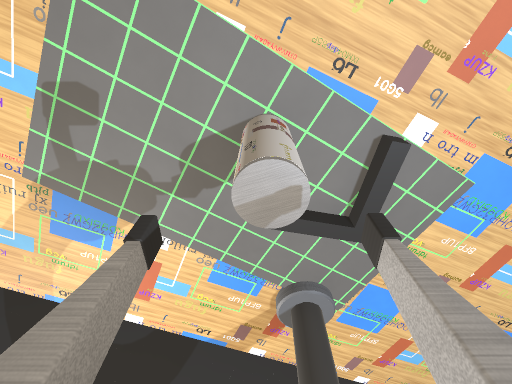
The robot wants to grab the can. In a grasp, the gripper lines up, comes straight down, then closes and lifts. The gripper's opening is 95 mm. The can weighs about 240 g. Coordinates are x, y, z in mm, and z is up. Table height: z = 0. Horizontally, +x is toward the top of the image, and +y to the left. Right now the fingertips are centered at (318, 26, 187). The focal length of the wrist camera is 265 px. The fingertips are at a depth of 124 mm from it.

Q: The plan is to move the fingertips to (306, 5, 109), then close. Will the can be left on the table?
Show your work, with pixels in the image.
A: Open fingertips: (224, 180) and (351, 179)
Their height above the table: 109 mm
Way in: clear.
The fingers overlap it by 25 mm from their tips.
Width at the pads: 55 mm
Once gripped, the pads press on it head-on.
Weight: about 240 g
Center of mass: (267, 159), 0 mm horizontally from the middle of where it's gripped
The pads can hold that.
Answer: No.
